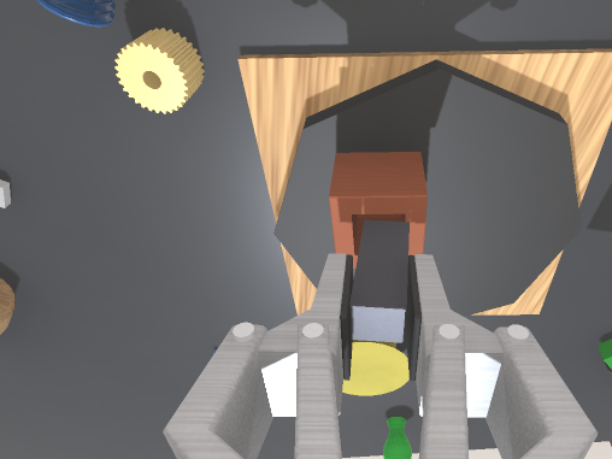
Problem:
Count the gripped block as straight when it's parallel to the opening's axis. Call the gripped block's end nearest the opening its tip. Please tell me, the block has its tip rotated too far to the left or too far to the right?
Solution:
Too far to the right.
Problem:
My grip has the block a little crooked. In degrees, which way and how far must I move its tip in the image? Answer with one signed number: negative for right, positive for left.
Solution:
4.2°
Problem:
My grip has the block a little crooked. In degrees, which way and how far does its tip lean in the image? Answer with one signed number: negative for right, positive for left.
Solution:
-4.2°
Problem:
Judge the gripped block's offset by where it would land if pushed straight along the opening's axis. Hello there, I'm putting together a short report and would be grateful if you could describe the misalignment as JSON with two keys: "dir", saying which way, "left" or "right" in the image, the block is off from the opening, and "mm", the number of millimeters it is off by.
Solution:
{"dir": "right", "mm": 3}
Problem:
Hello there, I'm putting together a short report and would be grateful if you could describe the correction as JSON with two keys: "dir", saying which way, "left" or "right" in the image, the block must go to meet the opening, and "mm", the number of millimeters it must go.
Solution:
{"dir": "left", "mm": 3}
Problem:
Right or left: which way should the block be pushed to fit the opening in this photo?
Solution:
It should be pushed to the left.
